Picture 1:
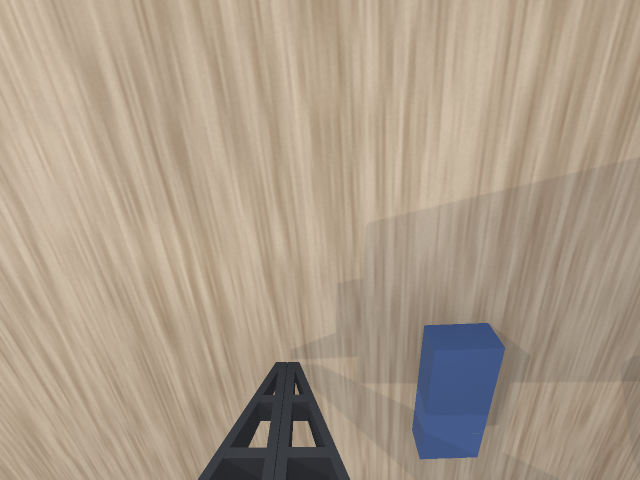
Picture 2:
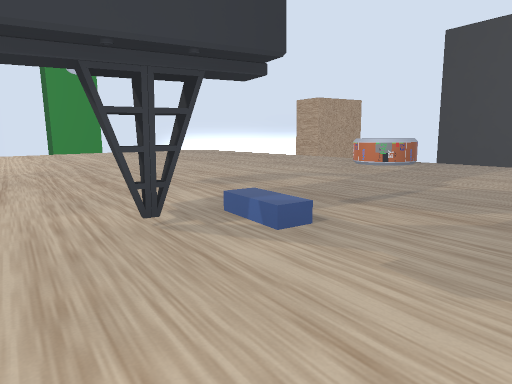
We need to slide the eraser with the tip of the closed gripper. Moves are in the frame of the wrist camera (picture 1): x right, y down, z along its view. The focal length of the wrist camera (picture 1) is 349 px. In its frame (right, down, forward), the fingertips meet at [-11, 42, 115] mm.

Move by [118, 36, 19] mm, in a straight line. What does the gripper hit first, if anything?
The eraser

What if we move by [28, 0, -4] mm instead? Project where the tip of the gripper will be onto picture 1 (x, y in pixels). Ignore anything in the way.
[375, 370]
